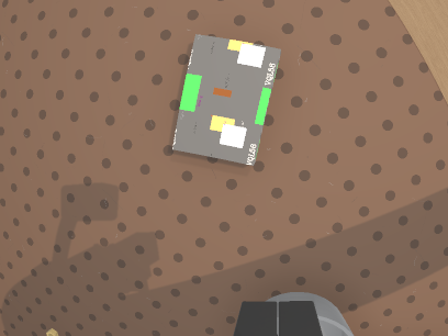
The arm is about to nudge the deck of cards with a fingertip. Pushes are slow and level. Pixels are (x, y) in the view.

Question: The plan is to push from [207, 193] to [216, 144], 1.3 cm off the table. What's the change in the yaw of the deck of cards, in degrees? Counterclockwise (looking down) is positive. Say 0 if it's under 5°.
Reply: 0
